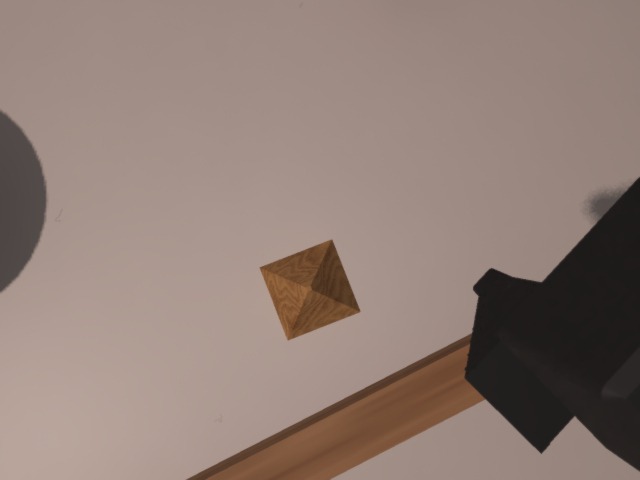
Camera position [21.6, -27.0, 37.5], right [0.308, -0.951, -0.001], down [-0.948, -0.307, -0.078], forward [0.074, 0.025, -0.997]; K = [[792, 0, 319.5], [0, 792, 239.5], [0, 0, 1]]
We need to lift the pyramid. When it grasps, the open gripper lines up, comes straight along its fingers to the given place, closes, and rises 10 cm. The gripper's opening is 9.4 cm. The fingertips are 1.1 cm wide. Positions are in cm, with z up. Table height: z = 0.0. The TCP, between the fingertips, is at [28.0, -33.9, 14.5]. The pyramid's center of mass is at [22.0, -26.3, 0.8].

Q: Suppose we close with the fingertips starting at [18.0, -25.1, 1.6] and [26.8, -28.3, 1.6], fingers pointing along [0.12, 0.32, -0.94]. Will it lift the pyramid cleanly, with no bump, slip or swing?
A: No.
